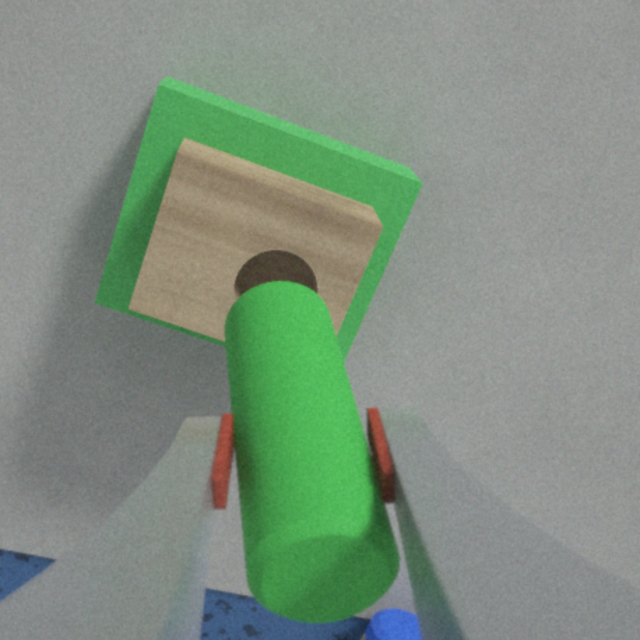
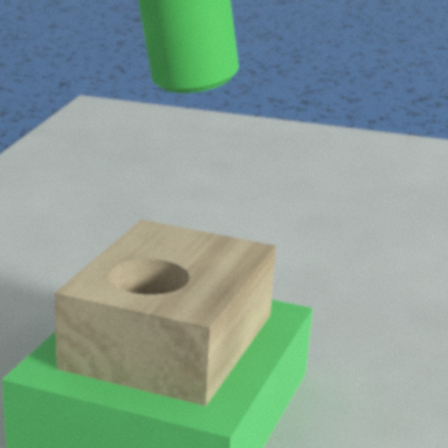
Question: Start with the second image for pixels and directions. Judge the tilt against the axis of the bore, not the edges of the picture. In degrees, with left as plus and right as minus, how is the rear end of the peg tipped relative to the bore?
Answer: +11°
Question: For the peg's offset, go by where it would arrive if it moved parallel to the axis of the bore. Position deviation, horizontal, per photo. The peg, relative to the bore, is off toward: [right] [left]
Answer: Right
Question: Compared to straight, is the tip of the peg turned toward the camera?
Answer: No
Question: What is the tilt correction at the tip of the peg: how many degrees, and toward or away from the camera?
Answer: 4° toward the camera
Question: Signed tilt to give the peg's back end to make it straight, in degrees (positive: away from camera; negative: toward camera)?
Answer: +4°
